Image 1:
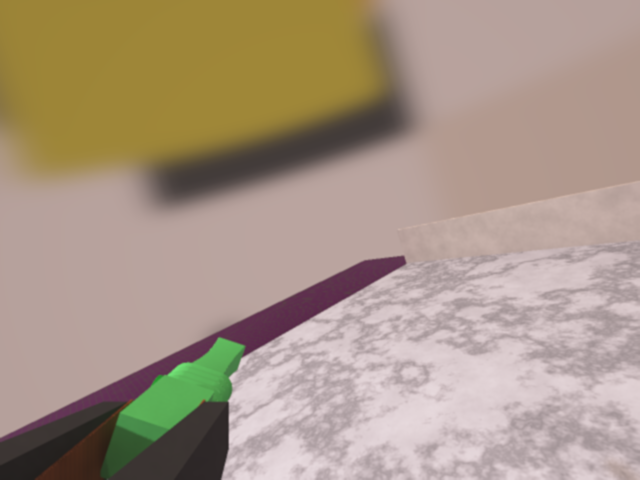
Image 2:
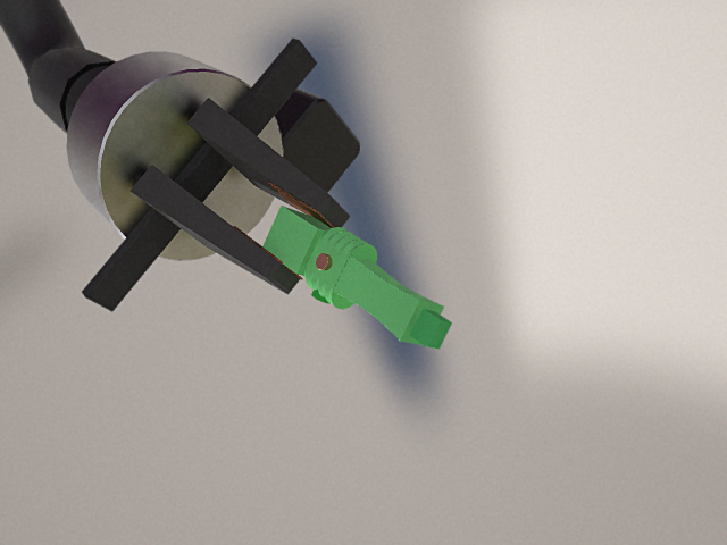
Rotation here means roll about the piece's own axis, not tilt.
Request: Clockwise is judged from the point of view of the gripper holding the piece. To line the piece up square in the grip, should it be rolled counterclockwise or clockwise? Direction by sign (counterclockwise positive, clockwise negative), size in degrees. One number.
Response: +18
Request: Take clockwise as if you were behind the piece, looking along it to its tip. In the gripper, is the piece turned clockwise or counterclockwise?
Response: clockwise
